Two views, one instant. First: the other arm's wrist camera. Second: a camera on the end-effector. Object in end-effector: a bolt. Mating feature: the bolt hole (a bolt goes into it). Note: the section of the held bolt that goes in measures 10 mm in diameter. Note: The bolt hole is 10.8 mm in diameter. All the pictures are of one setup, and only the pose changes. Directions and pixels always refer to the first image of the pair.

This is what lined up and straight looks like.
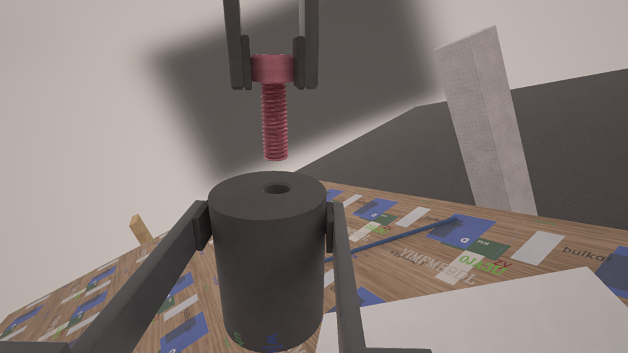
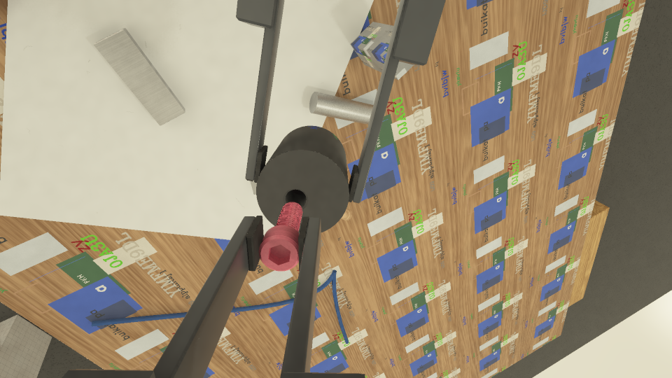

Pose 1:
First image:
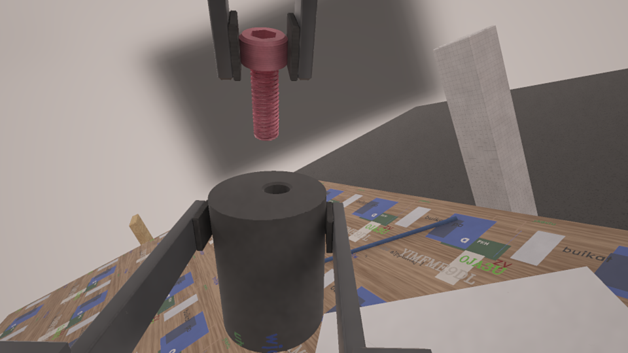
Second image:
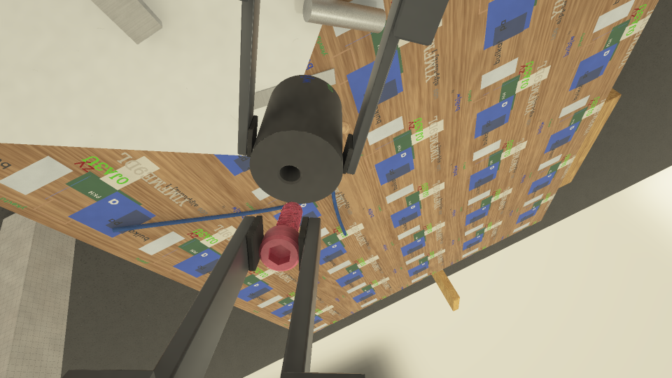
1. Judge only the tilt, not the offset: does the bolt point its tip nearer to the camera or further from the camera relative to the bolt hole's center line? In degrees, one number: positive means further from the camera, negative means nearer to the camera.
+20
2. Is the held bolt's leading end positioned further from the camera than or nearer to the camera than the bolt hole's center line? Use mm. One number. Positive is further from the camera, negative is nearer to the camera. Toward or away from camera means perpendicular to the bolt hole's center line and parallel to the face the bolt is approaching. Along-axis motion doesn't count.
+4.0
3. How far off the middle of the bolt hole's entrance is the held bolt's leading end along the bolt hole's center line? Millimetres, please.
21.7 mm

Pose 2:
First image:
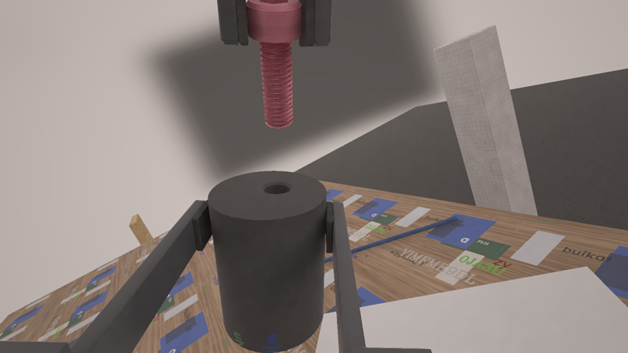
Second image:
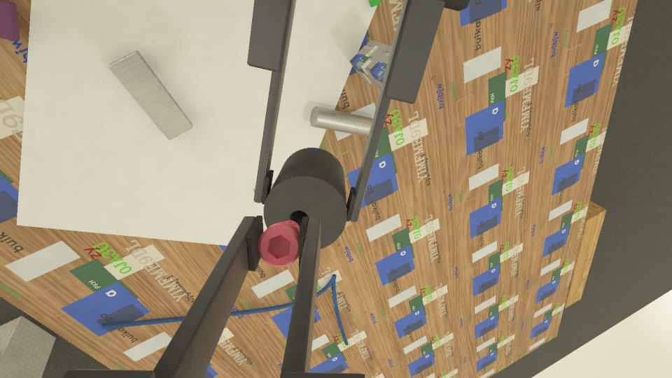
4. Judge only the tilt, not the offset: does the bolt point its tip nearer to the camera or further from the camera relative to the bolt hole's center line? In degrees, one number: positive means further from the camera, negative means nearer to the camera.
+19
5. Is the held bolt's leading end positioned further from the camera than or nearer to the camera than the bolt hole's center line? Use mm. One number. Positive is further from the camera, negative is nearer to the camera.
-9.1
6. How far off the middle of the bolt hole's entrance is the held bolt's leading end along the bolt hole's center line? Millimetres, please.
29.4 mm

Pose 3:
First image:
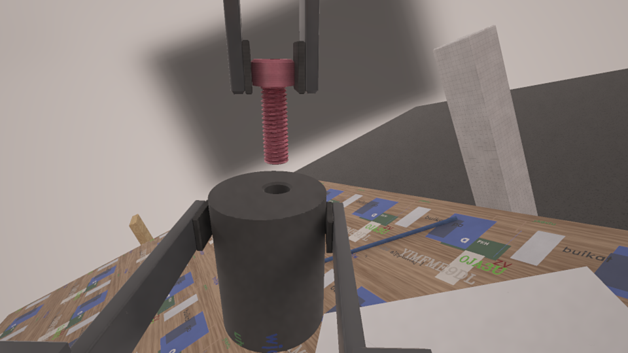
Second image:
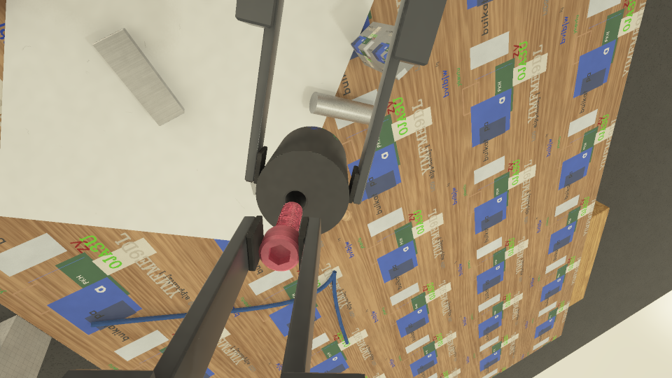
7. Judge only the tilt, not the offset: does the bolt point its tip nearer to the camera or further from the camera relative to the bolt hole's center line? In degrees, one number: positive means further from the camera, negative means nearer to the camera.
0
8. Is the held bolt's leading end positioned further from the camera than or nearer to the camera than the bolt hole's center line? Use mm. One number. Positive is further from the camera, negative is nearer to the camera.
-0.1
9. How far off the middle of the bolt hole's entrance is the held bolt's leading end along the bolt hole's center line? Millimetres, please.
11.7 mm

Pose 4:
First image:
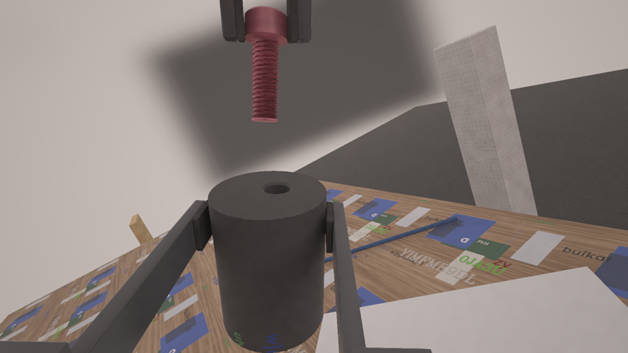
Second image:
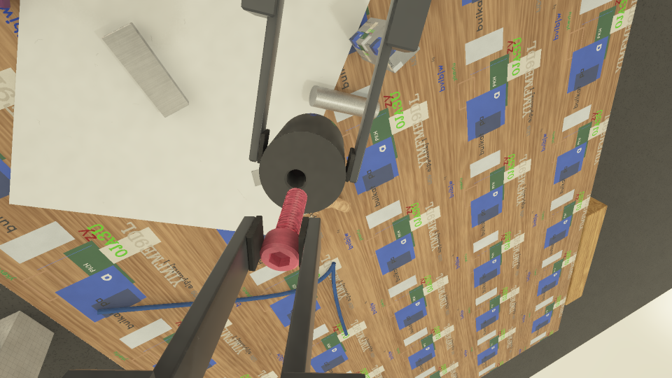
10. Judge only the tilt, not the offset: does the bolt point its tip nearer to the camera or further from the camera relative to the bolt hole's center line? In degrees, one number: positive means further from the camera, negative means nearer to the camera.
-16
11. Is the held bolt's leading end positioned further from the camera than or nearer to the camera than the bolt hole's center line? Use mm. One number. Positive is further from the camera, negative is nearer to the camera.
-2.1
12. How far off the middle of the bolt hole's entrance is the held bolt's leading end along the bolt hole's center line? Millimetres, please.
28.3 mm
